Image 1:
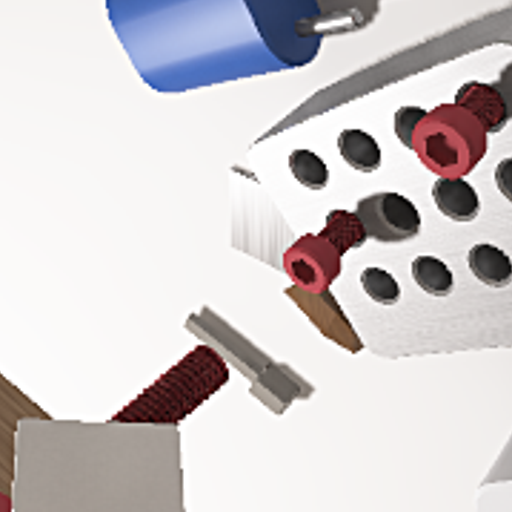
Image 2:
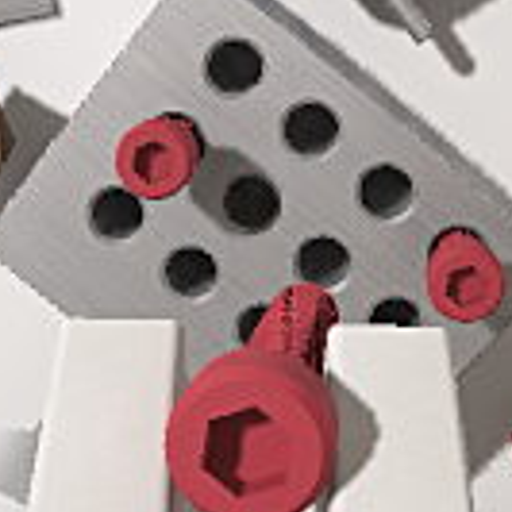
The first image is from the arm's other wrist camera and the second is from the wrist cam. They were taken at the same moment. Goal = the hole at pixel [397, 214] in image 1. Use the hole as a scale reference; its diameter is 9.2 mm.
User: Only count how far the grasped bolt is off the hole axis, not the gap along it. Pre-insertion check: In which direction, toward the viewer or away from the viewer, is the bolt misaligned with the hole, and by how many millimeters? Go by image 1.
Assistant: Toward the viewer, 12.5 mm

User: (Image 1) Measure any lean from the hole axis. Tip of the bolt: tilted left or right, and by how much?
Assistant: Right by 5°

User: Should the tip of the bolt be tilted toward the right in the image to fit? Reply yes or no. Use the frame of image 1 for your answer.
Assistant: no
